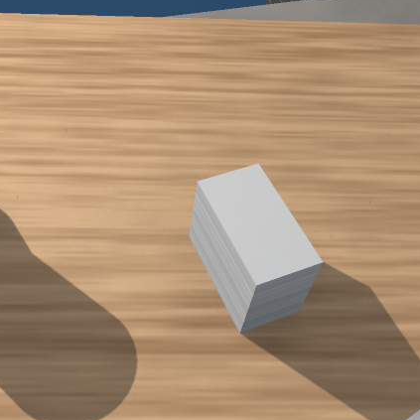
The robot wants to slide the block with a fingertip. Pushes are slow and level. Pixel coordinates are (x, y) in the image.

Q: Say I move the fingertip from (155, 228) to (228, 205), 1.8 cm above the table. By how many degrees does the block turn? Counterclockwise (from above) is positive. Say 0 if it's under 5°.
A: -46
